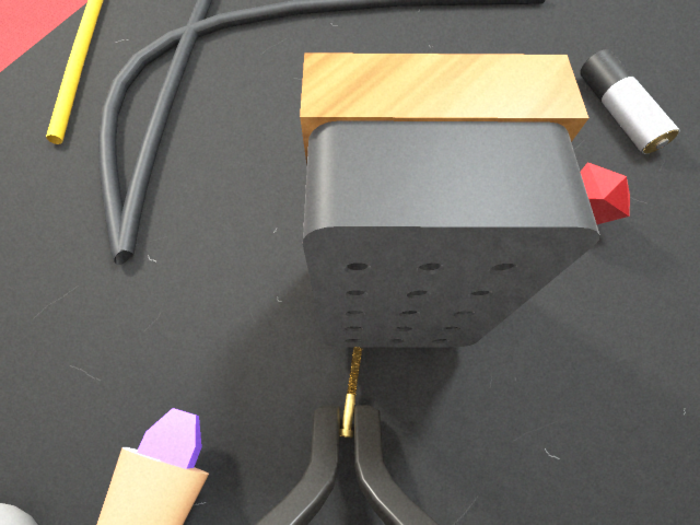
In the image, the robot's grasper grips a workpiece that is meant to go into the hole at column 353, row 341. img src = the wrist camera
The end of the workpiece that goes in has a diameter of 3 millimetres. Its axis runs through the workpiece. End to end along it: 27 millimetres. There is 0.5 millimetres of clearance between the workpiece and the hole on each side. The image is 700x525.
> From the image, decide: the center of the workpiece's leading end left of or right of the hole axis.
Right

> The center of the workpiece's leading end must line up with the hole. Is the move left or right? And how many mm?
Left, 1.5 mm

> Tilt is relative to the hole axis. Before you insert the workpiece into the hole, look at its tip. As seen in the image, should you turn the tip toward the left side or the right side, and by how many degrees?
The left side, 9 degrees

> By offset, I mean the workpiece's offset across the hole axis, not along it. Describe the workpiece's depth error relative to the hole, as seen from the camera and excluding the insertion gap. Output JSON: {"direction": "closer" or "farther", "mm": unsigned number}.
{"direction": "farther", "mm": 7.5}

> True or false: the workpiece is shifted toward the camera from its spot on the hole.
False

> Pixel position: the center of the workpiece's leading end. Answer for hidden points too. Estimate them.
(358, 347)

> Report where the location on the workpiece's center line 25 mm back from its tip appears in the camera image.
(346, 430)

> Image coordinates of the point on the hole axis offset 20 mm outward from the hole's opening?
(353, 409)

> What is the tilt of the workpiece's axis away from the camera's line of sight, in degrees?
77°

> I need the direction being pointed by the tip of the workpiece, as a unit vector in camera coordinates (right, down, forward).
[0.15, -0.90, 0.41]

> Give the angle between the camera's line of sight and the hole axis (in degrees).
76°

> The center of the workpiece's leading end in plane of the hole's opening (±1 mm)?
Yes

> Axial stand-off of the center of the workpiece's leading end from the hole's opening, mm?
0.4 mm

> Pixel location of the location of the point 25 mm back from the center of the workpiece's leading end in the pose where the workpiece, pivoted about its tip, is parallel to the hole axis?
(358, 431)

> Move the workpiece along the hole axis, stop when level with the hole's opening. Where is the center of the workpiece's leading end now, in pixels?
(358, 346)

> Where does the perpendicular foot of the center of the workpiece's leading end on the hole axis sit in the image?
(353, 342)
